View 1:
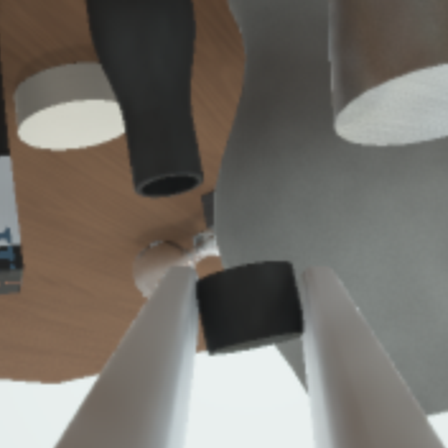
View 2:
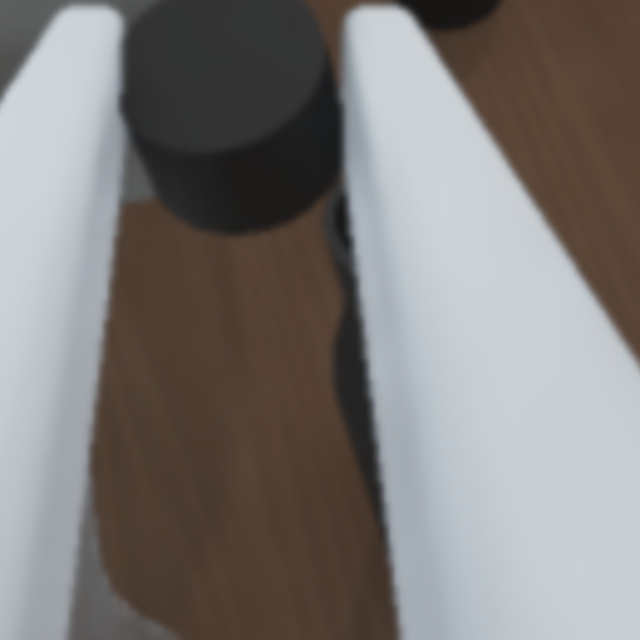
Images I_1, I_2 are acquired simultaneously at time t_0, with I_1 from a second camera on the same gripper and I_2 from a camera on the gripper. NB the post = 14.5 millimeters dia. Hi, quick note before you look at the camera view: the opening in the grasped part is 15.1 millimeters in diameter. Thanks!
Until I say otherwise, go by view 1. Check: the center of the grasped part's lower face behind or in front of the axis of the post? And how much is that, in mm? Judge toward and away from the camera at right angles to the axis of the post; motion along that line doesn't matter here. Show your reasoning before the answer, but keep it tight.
View 1: leading end at x=242, y=273, post at x=169, y=186
View 2: leading end at x=248, y=149, post at x=390, y=214
Let g be the gap along the axis, d the offset away from view 1's camera, and s the offset to the right in view 1
s ≈ 11.2 mm
In view 1 it looks 19.0 mm out along the axis: 0.95 g + 0.31 d - 0.01 s = 19.0
In view 2 it looks 9.0 mm out along the axis: 0.51 g + 0.85 d + 0.13 s = 9.0
Solving: g = 21.4 mm, d = -4.0 mm
Final answer: 4.0 mm in front
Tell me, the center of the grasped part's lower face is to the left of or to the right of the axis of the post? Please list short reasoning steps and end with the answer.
Leading end at x=242, y=273, post at x=169, y=186
Gap along the axis ≈ 21.5 mm
Pushed straight on, it lands at x=222, y=169
Its miss has a component of 55.5 px to the right
Scale that way ≈ 4.96 px/mm
Offset = 55.5 / 4.96 = 11.2 mm
Final answer: right
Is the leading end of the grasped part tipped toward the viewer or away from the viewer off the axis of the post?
toward
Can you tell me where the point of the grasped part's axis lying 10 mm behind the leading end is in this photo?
x=253, y=324
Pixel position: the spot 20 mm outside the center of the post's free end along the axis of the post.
x=186, y=281
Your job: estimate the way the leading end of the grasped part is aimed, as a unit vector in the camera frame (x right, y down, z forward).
[-0.21, -0.97, 0.14]
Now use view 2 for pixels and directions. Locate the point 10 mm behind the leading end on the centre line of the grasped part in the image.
x=226, y=86
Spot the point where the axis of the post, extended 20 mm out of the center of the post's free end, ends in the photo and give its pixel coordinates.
x=365, y=109
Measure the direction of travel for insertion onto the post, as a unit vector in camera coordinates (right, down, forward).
[0.19, 0.57, 0.80]
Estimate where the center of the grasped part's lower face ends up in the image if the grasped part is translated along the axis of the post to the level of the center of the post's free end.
x=285, y=258
